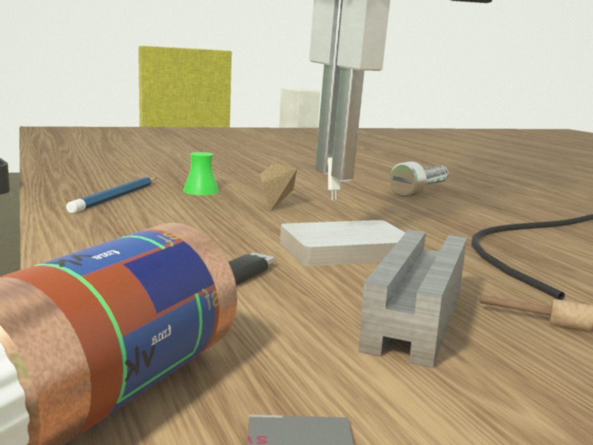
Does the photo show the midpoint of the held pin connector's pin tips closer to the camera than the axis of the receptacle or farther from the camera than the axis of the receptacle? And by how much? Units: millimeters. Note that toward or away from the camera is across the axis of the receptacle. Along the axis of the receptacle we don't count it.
Hard to tell from this view: probably between 4.0 mm closer and 6.0 mm farther. A closer look or another angle would help.

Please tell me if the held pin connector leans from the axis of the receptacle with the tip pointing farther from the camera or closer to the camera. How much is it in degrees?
Unclear from this view: somewhere between 27.0° closer and 15.0° farther. I'd look again from closer, or from another side.

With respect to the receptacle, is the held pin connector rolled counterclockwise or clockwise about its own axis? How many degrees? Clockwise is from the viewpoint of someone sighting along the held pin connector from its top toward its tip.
Hard to tell from this view: somewhere between 21.0° clockwise and 57.0° counterclockwise. A closer look or another angle would help.

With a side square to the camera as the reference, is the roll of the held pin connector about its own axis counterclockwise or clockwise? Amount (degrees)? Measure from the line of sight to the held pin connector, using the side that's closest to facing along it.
Unclear from this view: somewhere between 14.0° counterclockwise and 92.0° counterclockwise. A closer look or another angle would help.
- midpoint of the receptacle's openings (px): [333, 233]
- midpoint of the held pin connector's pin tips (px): [334, 200]
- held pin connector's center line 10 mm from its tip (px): [334, 183]
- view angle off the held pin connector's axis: 86.3°
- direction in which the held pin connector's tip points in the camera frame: [0.01, 1.00, 0.10]
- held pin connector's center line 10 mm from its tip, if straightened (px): [335, 183]
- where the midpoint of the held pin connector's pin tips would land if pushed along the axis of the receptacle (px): [331, 234]
